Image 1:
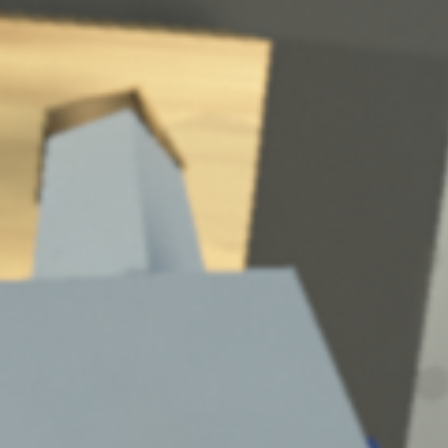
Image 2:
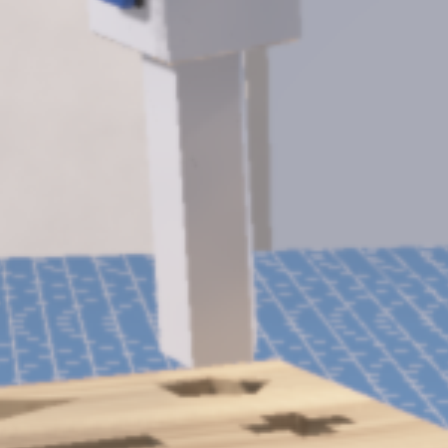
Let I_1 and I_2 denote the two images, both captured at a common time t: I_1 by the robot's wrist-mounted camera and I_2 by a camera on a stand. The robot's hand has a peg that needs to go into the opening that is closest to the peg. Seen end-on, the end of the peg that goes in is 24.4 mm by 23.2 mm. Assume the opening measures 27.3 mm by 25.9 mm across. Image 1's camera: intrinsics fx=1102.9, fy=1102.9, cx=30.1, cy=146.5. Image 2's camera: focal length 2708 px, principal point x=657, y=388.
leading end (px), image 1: x=109, y=176
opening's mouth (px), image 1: x=106, y=161
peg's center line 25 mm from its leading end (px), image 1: x=112, y=230
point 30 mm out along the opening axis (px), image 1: x=130, y=195
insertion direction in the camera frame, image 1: [-0.06, -0.16, 0.98]
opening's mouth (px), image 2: x=214, y=385
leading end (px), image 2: x=212, y=350
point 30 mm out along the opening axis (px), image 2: x=211, y=266
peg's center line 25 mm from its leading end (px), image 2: x=207, y=255
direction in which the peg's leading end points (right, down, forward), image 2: [-0.01, 0.92, 0.38]
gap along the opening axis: 9 mm
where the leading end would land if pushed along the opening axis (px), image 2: x=213, y=386
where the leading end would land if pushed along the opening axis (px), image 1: x=102, y=166
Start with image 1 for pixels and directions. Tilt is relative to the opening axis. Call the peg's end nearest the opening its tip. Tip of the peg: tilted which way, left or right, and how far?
6.3° to the right
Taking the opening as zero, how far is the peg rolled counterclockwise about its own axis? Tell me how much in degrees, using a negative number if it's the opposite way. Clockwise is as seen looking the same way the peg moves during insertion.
8.8
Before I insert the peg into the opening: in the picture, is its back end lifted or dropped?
Dropped
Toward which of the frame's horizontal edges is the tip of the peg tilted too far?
Toward the top edge
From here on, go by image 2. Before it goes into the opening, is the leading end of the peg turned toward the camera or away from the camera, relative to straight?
away
